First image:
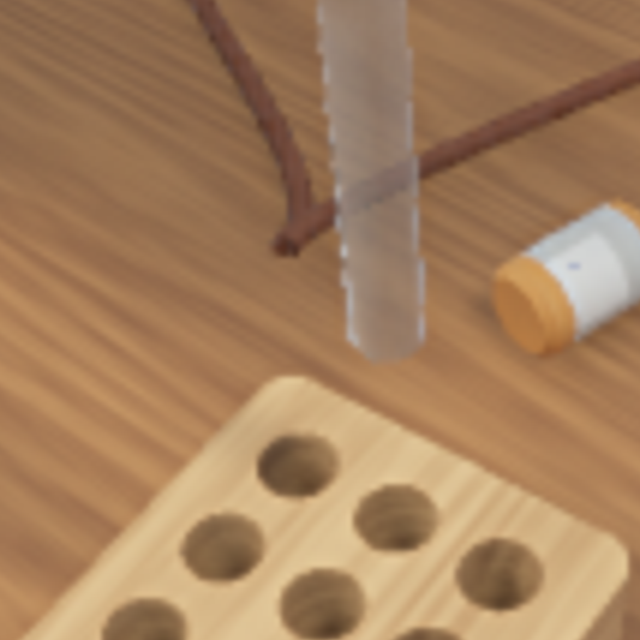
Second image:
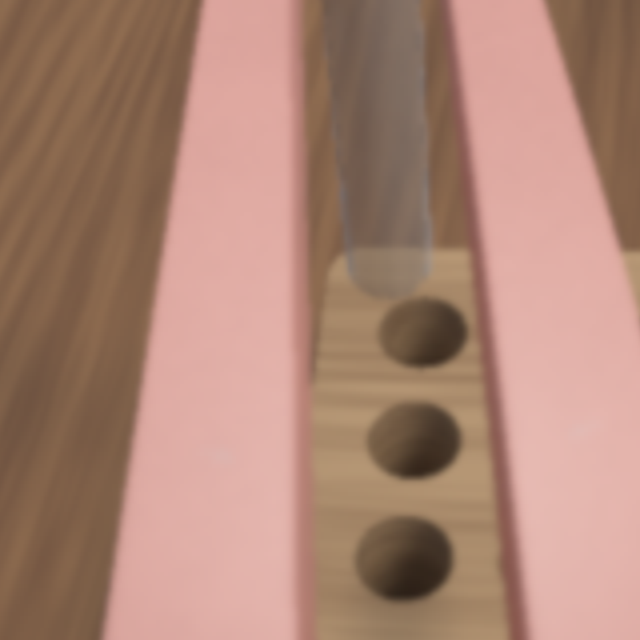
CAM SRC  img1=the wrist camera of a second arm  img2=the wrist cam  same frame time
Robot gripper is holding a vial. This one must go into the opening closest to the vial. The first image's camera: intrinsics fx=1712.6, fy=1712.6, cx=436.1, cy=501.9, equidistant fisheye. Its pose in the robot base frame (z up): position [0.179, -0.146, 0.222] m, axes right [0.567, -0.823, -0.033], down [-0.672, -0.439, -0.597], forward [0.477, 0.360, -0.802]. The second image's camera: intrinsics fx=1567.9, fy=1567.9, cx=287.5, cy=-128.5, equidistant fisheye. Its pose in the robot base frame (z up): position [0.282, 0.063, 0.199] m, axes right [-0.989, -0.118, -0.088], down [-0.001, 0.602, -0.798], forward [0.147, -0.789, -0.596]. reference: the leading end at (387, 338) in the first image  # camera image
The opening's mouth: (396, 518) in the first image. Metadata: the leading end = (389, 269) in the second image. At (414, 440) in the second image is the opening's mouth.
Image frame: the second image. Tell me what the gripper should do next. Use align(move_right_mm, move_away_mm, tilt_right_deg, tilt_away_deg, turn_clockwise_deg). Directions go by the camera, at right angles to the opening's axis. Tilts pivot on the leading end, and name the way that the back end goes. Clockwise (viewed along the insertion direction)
align(1.9, 0.1, 0, 0, 0)
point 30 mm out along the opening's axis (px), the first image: (384, 386)
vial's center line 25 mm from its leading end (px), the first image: (376, 199)
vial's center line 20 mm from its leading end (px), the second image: (381, 153)
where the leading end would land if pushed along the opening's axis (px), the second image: (400, 441)
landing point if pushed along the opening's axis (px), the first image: (401, 509)
